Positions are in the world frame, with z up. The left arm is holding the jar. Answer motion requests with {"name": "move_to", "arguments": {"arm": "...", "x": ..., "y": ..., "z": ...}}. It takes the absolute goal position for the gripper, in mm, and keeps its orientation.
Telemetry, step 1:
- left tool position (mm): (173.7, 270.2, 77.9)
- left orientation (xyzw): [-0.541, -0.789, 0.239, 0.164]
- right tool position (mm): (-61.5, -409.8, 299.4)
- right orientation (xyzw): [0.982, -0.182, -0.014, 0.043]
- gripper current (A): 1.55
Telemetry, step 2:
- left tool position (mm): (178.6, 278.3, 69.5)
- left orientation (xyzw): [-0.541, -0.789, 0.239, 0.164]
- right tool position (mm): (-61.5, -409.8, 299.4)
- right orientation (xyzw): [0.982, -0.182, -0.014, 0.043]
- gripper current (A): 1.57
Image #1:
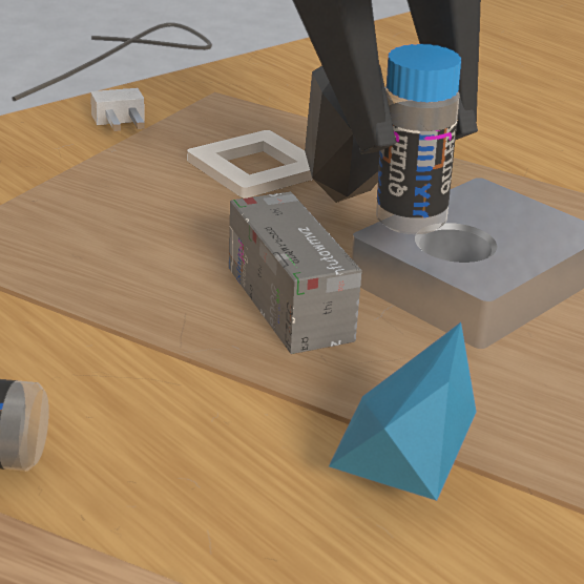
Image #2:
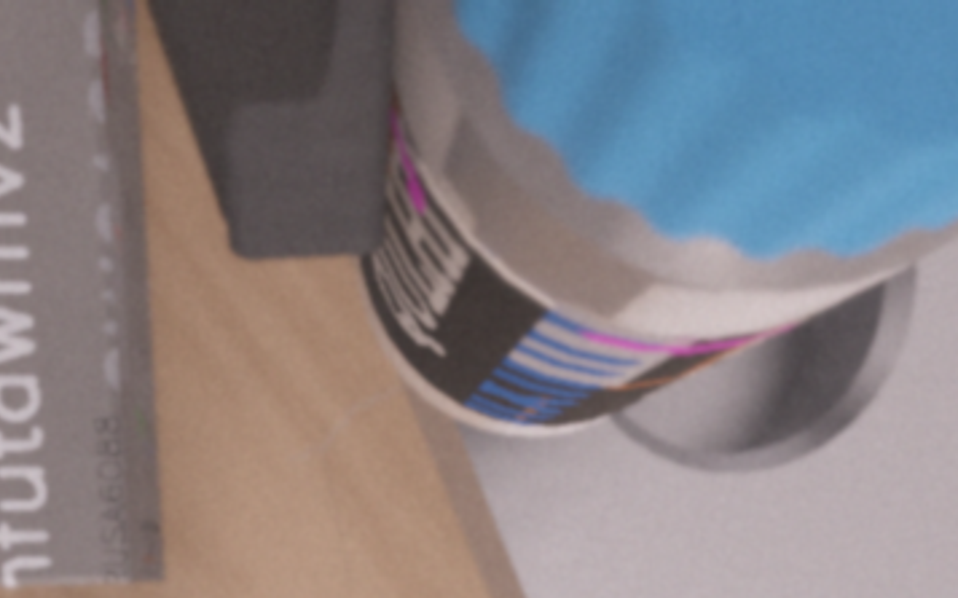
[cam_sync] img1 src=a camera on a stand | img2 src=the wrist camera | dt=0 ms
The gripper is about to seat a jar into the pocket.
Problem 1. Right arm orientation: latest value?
[0.982, -0.182, -0.014, 0.043]

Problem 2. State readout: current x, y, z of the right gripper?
(-61.5, -409.8, 299.4)

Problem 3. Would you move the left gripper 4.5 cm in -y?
{"name": "move_to", "arguments": {"arm": "left", "x": 178.6, "y": 233.3, "z": 69.5}}
